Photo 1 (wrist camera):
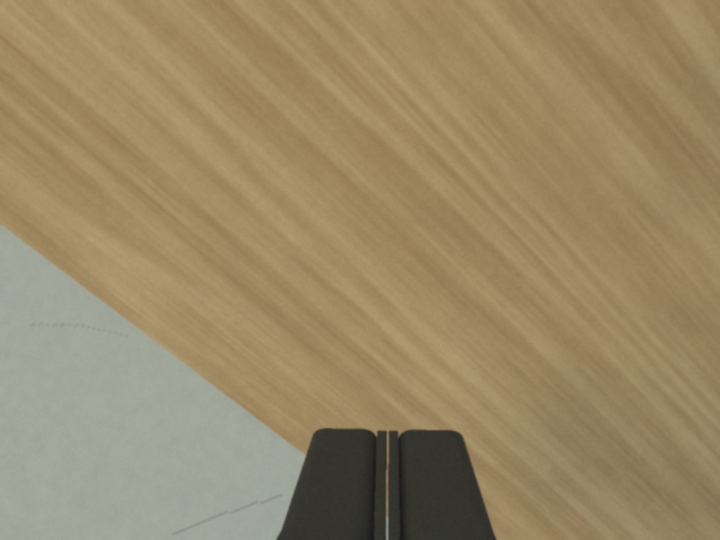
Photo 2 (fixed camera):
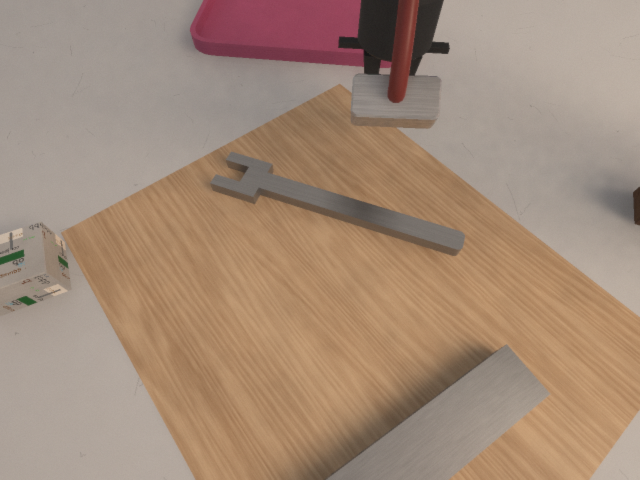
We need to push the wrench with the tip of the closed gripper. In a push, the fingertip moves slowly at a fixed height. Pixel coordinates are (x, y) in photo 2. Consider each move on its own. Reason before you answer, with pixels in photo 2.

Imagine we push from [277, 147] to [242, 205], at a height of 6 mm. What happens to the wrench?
Center of mass: [323, 202]
Looking along the push, its line passes 77 mm right of the center of mass.
Pushing on the right turns it counterclockwise.
Answer: It slides, and turns counterclockwise by about 25° (seen from above).

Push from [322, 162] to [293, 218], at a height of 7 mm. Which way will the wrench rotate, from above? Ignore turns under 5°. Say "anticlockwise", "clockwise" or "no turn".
Center of mass: [323, 202]
Looking along the push, its line passes 21 mm right of the center of mass.
Pushing on the right turns it counterclockwise.
Answer: anticlockwise

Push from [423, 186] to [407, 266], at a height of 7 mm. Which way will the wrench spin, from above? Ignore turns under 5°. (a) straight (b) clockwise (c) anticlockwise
Center of mass: [323, 202]
Looking along the push, its line passes 97 mm left of the center of mass.
Pushing on the left turns it clockwise.
Answer: b

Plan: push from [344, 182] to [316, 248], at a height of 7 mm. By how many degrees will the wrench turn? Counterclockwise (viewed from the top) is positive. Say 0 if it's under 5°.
Center of mass: [323, 202]
Looking along the push, its line passes 12 mm left of the center of mass.
Pushing on the left turns it clockwise.
Answer: -31

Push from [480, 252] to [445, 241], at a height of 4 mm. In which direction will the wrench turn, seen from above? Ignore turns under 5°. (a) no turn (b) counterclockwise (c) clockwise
Center of mass: [323, 202]
The line of the push goes through the center of mass.
That leaves almost no lever to turn it.
Answer: a
